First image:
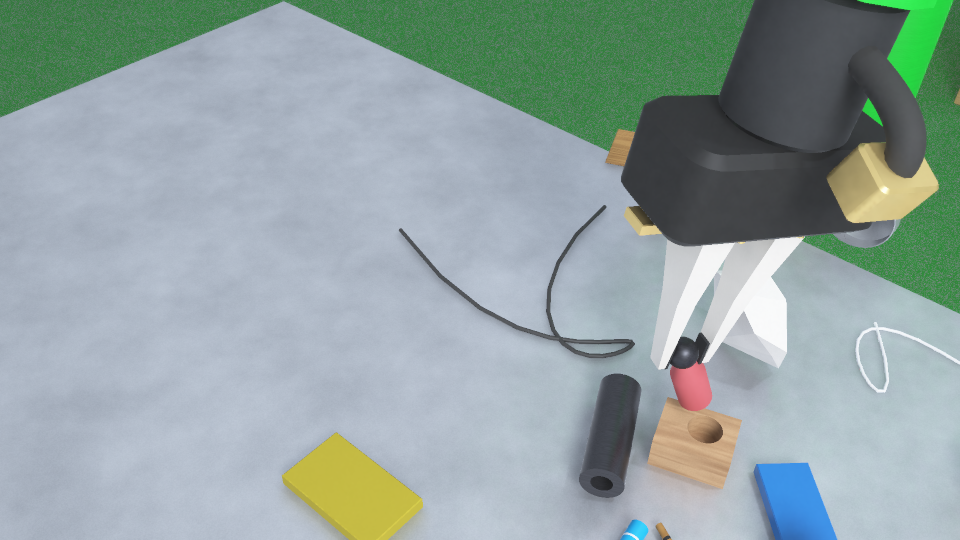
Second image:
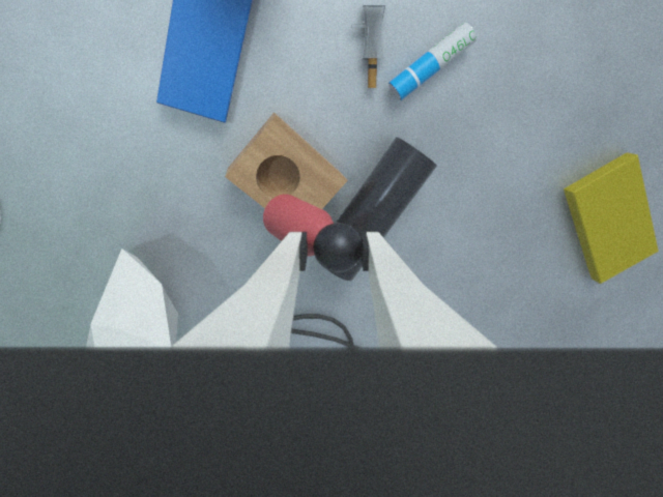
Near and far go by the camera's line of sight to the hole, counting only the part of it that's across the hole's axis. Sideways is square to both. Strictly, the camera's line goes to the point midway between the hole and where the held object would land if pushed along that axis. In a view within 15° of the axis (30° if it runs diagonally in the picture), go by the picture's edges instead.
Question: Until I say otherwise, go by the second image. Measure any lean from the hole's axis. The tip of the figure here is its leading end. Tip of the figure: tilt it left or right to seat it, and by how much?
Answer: Right by 21°
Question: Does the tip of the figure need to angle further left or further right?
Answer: Further right
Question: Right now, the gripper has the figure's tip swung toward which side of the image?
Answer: Left
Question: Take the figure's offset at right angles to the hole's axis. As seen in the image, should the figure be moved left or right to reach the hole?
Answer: Left
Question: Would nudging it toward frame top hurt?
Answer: No
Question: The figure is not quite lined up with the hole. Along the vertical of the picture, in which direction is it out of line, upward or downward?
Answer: Downward
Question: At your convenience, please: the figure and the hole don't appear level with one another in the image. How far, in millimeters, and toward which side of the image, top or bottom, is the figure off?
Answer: Toward the bottom, 14.4 mm
